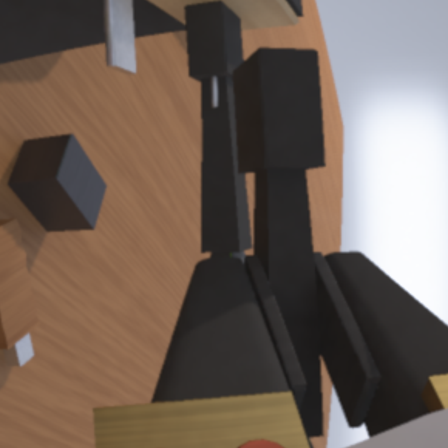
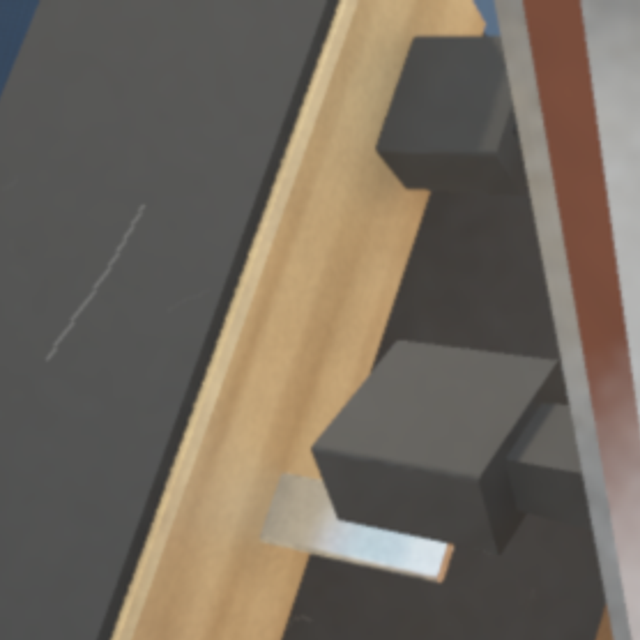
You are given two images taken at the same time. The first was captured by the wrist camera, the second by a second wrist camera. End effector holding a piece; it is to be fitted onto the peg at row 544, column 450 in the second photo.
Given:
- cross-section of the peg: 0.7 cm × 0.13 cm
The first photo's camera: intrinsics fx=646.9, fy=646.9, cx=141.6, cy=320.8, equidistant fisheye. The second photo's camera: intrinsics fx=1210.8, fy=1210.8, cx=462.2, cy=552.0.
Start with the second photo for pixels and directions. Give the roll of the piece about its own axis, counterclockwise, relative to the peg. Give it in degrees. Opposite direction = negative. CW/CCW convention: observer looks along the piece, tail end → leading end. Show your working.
Across its leading end, its midline runs from [353, 389] to [379, 465]
Matched to the peg, that would run from [342, 409] to [388, 446]
So it's rolled about 29° clockwise
Final answer: -29
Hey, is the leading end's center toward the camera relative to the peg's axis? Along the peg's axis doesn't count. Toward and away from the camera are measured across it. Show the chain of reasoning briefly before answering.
The second photo: leading end at [366, 428], peg at [450, 544]
The first photo: leading end at [272, 59], peg at [121, 70]
Let g be the gap along the axis, d the offset away from the second photo's camera, and s the offset downward in the second photo
s ≈ -7.9 mm
In the second photo it looks -7.9 mm out along the axis: 0.88 g + 0.47 d + 0.02 s = -7.9
In the first photo it looks 18.2 mm across the axis (right is positive): -0.78 d - 0.63 s = 18.2
Solving: g = 0.3 mm, d = -17.0 mm
Final answer: Yes
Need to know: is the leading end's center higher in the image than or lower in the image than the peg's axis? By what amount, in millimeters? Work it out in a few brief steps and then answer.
Leading end at [366, 428], peg at [450, 544]
Gap along the axis ≈ 0.2 mm
Pushed straight on, it lands at [364, 428]
Its miss has a component of 97.4 px up in the image
Scale that way ≈ 12.32 px/mm
Offset = 97.4 / 12.32 = 7.9 mm
Final answer: Higher, 7.9 mm
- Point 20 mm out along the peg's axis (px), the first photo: [130, 226]
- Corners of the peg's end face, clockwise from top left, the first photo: [104, 66], [114, 64], [137, 73], [128, 75]
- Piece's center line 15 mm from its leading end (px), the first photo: [279, 181]
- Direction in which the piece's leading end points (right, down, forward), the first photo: [-0.05, -0.98, -0.17]
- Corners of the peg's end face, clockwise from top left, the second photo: [459, 505], [464, 510], [442, 583], [435, 579]
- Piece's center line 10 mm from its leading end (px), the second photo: [483, 448]
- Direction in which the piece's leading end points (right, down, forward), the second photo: [-0.87, -0.19, 0.46]
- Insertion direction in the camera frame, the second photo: [-0.87, -0.18, 0.46]
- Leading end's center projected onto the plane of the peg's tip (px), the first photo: [272, 58]
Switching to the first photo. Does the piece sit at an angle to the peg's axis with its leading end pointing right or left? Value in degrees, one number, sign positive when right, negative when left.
0
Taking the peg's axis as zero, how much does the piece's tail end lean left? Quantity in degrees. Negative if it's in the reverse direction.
0
